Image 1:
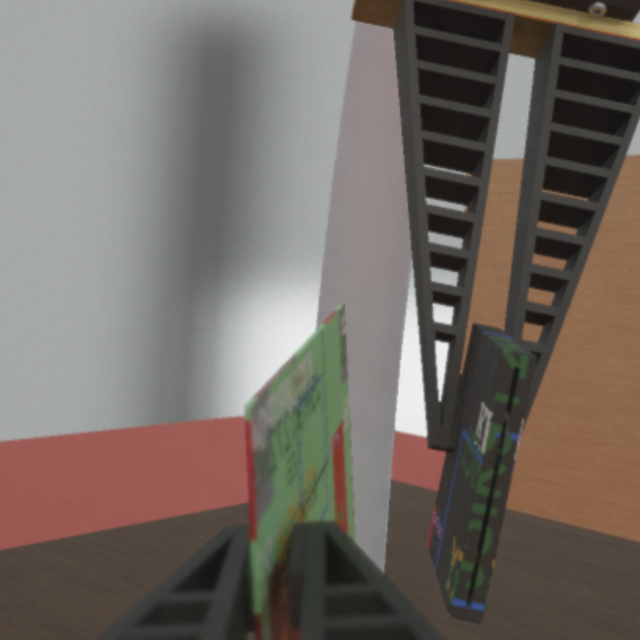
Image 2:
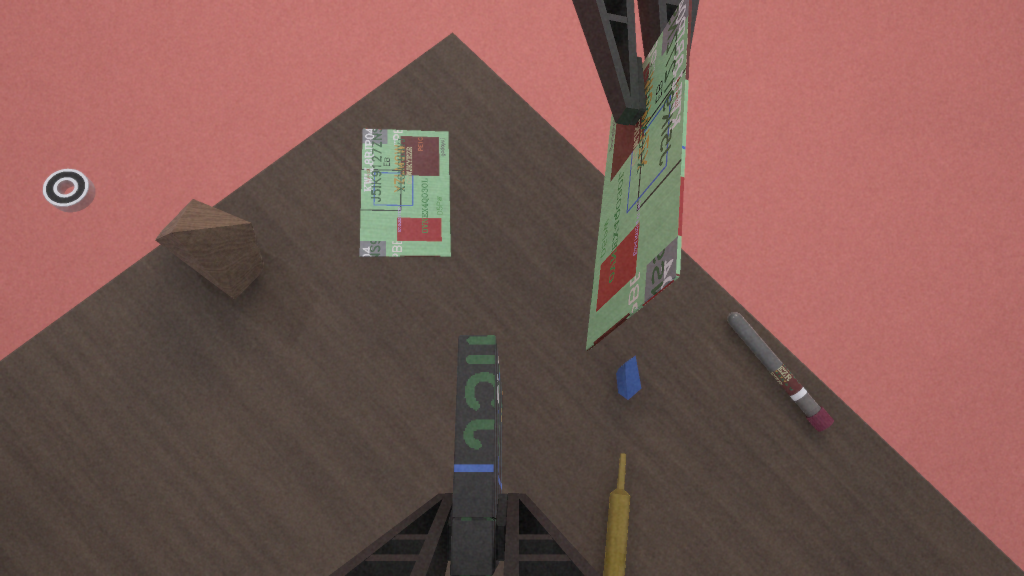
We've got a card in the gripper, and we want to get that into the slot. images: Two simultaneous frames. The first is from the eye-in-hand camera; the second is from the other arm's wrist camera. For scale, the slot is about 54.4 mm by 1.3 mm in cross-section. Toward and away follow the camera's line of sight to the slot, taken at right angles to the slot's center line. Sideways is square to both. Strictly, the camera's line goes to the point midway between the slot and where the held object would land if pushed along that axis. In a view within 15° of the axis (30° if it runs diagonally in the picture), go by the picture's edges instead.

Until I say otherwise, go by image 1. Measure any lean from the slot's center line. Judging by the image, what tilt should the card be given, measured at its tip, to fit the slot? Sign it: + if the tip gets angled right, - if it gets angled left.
-9.4°
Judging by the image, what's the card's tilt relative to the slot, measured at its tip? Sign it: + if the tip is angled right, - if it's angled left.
9.4°
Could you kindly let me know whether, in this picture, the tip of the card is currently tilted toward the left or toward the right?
The tip is tilted toward the right.
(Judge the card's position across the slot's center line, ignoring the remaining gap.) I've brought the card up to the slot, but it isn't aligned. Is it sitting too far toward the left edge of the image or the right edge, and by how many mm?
The left edge, 25.1 mm
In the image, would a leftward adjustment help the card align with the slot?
No
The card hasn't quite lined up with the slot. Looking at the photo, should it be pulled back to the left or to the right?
It should be pulled back to the right.
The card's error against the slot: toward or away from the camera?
Toward
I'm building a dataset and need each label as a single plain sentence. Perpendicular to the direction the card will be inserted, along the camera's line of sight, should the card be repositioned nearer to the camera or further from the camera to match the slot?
It should be repositioned further from the camera.
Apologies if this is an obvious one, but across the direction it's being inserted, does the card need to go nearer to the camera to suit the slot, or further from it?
further
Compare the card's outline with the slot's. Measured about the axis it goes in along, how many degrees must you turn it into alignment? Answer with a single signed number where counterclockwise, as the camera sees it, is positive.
-14.3 degrees
